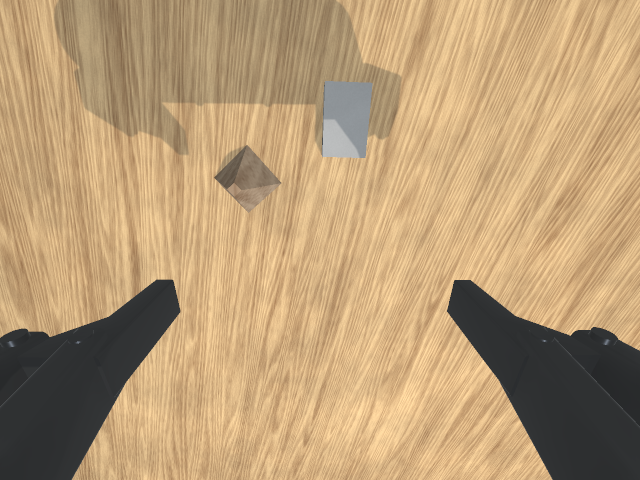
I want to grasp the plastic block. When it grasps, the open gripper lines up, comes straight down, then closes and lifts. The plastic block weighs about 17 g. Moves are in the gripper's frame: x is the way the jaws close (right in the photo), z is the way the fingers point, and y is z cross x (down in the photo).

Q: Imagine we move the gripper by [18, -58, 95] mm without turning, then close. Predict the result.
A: It's held firmly, and lifts cleanly.
